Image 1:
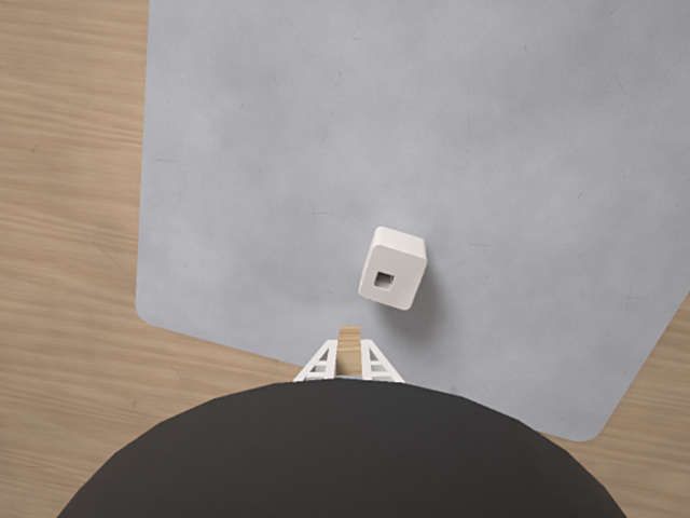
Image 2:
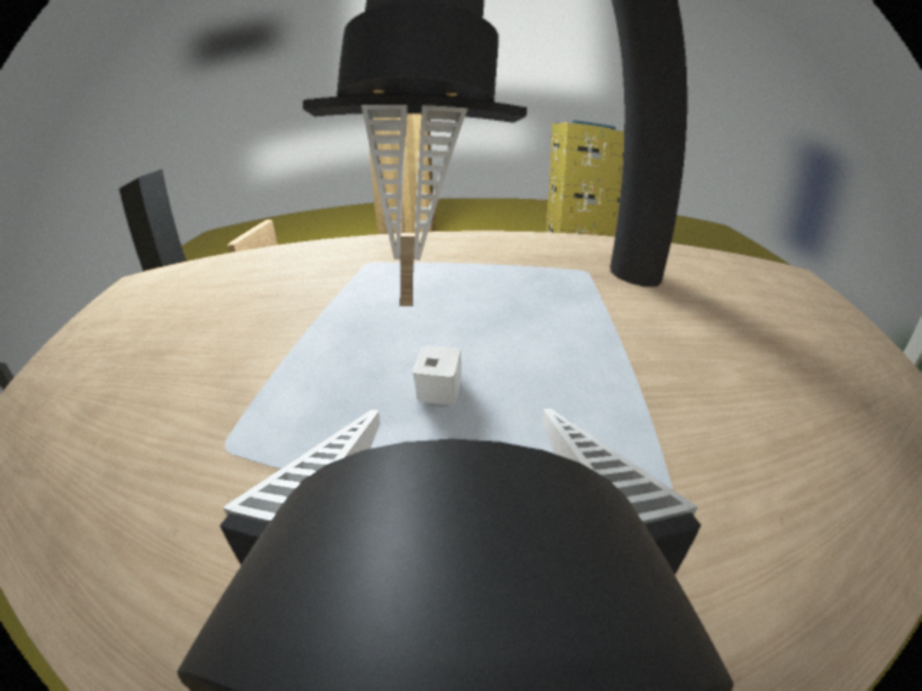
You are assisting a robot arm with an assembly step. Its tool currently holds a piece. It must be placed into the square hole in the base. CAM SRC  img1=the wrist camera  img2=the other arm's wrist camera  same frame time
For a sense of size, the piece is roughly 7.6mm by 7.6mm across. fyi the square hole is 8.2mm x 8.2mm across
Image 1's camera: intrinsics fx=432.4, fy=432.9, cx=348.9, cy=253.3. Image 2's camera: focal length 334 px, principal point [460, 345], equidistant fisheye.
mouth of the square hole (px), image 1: [383, 281]
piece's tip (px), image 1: [350, 335]
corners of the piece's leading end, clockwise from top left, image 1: [340, 326], [359, 326], [360, 345], [340, 345]
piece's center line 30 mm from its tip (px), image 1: [349, 355]
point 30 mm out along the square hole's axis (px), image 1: [380, 312]
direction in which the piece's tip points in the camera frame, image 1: [0.01, -0.03, 1.00]
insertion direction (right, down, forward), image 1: [0.12, -0.37, 0.92]
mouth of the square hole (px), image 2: [431, 362]
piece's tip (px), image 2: [406, 305]
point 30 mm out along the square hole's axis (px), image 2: [428, 322]
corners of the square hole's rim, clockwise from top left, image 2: [427, 357], [439, 359], [436, 367], [423, 365]
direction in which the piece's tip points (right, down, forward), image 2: [-0.04, 0.97, 0.26]
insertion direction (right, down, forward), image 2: [0.02, 0.81, 0.59]
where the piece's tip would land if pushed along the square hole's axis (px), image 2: [414, 366]
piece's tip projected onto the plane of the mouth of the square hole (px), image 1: [360, 285]

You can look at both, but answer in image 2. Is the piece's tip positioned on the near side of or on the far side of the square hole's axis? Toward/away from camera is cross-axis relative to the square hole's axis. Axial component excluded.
near side

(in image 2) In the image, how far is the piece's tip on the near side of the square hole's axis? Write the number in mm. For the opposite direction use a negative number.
2.4

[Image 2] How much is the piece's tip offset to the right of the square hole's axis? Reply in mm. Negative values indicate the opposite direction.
-11.4

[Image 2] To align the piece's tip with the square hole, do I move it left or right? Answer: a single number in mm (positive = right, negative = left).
11.4

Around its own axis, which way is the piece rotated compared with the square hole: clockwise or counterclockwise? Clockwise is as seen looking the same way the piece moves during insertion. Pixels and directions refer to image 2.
counterclockwise

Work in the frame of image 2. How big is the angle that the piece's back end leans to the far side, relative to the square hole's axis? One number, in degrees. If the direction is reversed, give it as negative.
21

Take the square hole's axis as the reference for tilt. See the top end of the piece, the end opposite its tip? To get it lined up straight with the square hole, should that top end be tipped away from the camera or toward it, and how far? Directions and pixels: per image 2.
Toward the camera, 21 degrees.

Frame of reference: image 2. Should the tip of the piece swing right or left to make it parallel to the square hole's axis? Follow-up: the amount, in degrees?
right, 7°

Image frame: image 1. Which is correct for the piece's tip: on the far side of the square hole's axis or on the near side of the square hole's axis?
far side

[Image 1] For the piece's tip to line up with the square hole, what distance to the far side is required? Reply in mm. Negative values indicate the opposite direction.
-4.2

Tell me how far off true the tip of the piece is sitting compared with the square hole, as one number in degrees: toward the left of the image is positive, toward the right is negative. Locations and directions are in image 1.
3°

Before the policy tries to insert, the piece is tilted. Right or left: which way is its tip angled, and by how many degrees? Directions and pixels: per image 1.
Left, 3 degrees
